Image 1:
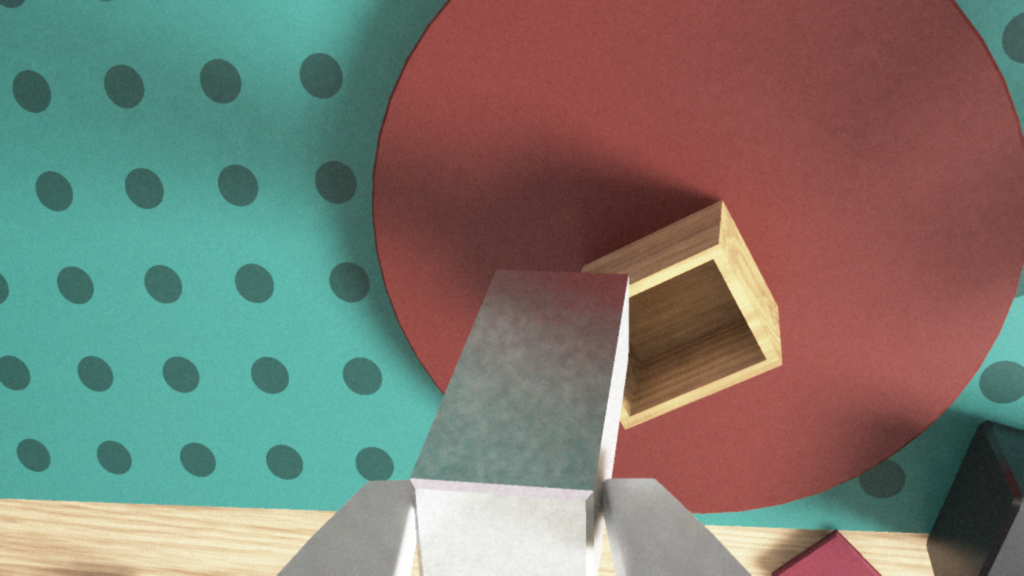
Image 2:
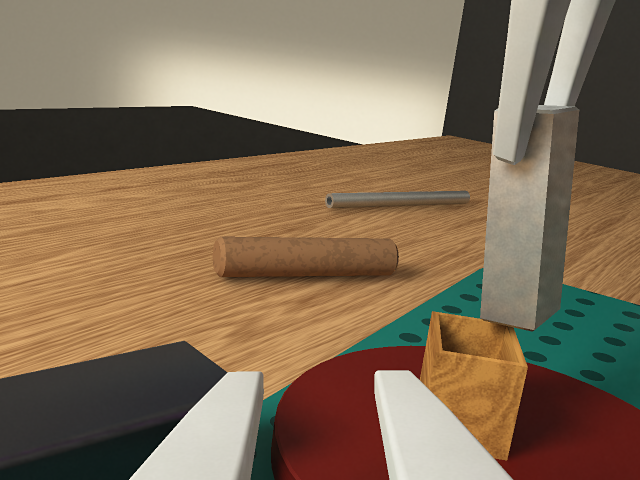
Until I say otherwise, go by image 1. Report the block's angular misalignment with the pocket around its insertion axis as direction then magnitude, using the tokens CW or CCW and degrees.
CW 28.7

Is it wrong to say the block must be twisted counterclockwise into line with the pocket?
No

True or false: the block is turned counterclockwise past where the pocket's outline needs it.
False

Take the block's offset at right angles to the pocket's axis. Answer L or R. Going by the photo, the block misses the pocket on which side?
L

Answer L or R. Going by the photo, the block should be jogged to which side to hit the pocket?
R

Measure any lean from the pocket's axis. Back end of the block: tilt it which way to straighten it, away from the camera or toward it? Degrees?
Toward the camera, 5.8°

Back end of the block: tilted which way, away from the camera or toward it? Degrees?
Away from the camera, 5.8°

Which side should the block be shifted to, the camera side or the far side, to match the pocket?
The far side, 0.9 mm.

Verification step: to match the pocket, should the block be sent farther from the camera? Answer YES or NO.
YES

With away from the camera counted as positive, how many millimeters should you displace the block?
0.9 mm

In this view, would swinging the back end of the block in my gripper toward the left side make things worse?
No

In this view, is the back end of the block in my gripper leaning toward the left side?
No

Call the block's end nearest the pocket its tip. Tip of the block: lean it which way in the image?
Right
